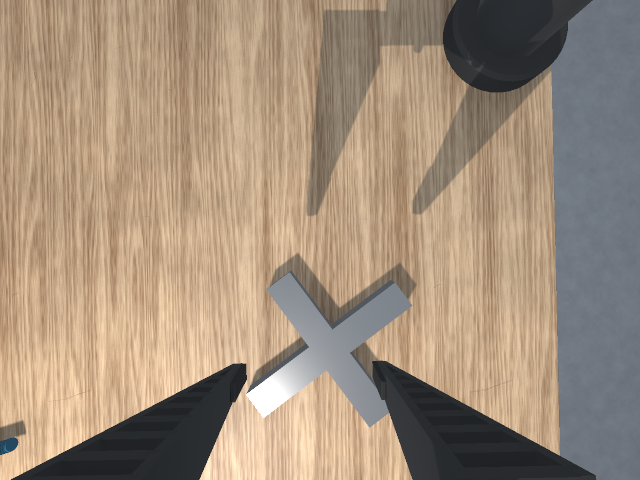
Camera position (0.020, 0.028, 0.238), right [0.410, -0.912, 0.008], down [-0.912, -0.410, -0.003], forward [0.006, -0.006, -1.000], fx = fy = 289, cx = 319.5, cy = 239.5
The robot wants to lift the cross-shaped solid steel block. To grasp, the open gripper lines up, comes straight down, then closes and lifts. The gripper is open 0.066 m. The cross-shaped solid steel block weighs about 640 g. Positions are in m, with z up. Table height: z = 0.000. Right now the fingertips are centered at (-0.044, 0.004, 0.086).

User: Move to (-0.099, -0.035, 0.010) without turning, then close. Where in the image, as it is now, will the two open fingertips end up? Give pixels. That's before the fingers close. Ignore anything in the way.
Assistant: (287, 412) and (370, 410)

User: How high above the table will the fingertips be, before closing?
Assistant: 0.010 m

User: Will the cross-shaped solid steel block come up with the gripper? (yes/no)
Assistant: no
